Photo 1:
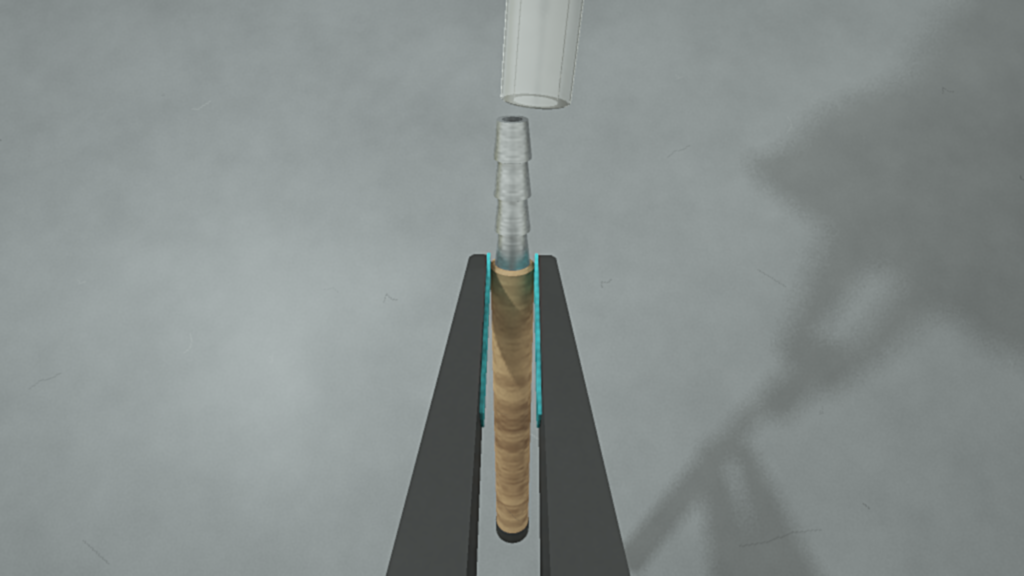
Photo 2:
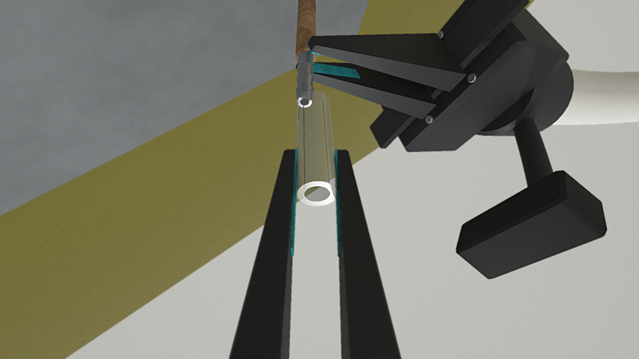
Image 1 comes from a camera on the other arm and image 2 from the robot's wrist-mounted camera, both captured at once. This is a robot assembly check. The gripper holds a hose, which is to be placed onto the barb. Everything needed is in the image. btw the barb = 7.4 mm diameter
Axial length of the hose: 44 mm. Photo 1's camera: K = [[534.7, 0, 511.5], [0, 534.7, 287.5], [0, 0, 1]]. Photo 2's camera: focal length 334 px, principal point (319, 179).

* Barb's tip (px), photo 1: (512, 119)
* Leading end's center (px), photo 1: (535, 101)
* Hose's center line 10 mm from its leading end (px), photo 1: (541, 37)
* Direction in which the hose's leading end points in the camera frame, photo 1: [-0.07, 0.85, 0.52]
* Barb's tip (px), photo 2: (304, 101)
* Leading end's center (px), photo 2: (313, 102)
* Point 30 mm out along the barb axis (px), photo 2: (303, 160)
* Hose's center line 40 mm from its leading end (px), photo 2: (316, 183)
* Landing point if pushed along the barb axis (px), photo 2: (313, 96)
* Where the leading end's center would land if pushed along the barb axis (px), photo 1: (535, 121)
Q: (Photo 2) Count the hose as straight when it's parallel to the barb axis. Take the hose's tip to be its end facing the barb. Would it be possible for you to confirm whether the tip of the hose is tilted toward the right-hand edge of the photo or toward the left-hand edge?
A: It is tilted toward the left-hand edge.
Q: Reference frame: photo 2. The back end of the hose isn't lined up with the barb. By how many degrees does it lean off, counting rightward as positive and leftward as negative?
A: +2°
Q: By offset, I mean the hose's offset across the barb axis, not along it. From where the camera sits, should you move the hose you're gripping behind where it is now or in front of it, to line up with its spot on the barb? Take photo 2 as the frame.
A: Behind
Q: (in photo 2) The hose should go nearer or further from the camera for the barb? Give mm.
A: Further, 2.9 mm.
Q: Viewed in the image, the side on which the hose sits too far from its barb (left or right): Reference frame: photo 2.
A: Right
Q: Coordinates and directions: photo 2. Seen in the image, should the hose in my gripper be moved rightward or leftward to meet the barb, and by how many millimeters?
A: Leftward, 3.4 mm
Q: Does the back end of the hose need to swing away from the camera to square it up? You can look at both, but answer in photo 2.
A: Yes
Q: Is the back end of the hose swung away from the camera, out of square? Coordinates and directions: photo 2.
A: No
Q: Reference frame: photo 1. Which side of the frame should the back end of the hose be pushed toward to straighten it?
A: Left
